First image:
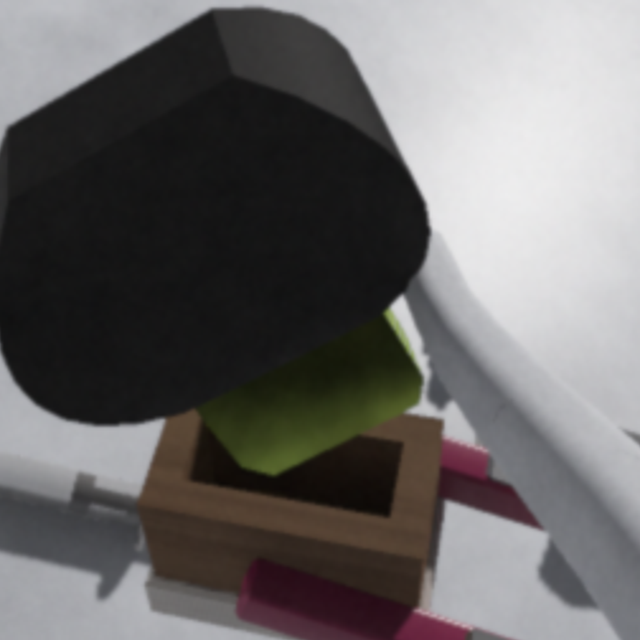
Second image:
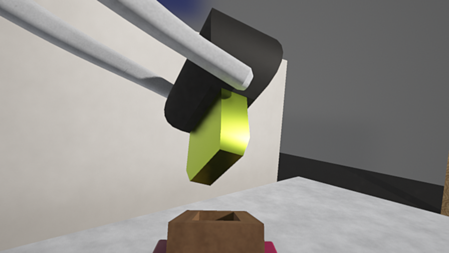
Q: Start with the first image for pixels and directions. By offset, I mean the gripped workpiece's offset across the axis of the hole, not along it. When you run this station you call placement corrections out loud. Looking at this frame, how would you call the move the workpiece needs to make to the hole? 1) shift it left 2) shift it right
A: 1

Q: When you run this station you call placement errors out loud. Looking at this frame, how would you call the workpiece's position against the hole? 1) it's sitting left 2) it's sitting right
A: 2

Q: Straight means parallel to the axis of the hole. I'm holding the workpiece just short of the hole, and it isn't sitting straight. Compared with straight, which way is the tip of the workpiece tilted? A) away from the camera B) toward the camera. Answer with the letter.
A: B

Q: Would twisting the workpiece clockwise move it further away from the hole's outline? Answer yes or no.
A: No

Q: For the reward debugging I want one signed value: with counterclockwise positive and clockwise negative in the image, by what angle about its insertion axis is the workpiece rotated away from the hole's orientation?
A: 26°

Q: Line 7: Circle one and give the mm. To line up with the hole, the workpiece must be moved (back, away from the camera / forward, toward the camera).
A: Back, away from the camera, 3 mm

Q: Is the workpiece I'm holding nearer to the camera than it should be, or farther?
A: It's nearer than it should be.

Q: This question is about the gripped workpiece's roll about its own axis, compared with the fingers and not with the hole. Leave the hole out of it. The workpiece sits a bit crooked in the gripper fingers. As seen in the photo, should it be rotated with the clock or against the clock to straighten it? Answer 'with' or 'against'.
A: with

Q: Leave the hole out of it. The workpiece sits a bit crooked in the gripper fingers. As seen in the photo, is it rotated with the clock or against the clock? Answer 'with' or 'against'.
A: against

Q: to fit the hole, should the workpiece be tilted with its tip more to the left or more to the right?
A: left
